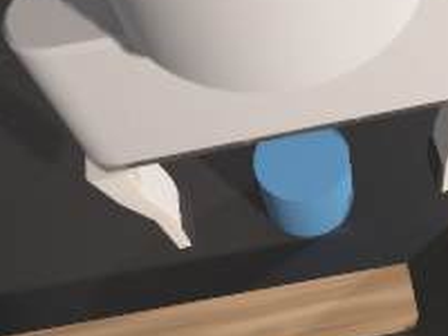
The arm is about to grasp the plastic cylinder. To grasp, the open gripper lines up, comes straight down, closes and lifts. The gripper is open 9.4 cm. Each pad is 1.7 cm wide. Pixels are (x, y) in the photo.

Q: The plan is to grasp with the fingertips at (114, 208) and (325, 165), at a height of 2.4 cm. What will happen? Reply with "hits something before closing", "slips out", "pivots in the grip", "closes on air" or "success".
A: hits something before closing
